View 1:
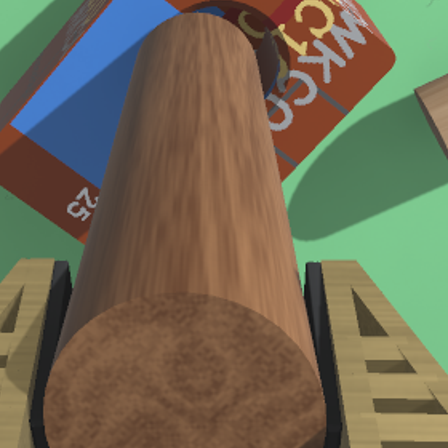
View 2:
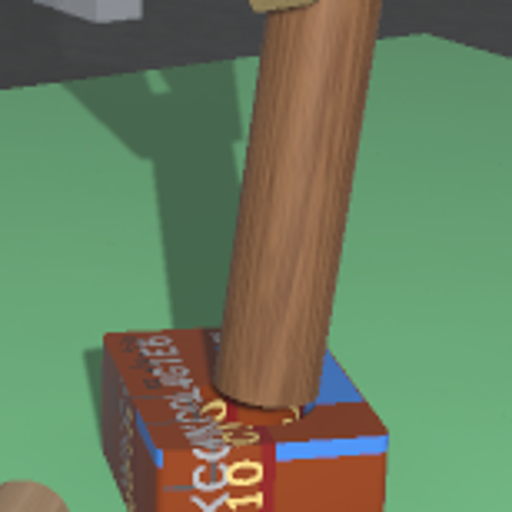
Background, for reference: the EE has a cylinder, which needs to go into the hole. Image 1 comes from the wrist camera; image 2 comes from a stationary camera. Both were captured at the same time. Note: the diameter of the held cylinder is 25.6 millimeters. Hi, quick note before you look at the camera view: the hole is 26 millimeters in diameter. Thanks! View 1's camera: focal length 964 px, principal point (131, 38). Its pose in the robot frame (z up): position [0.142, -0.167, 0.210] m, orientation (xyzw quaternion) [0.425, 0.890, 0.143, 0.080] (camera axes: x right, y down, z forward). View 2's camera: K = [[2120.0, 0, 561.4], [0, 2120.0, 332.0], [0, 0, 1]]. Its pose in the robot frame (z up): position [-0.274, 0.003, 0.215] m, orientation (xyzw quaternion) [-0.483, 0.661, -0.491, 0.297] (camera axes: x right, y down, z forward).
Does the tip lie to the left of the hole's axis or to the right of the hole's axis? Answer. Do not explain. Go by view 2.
right
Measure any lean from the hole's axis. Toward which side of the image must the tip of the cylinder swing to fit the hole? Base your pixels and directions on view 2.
Right
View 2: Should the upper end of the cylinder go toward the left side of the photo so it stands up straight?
Yes
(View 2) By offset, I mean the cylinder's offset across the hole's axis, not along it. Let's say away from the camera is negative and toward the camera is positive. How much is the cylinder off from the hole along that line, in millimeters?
-4 mm
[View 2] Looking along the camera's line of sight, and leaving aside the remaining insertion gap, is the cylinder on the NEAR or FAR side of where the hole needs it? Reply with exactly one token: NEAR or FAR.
FAR
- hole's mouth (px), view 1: (218, 68)
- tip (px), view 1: (196, 72)
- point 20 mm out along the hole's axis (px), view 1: (225, 104)
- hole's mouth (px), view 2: (253, 401)
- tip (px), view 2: (266, 386)
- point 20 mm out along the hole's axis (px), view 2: (256, 323)
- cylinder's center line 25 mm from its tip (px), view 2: (281, 290)
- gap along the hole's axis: 2 mm
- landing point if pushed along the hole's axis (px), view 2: (266, 395)
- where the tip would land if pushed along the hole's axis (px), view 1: (195, 68)
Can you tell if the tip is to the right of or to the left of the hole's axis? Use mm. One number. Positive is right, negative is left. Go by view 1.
-5
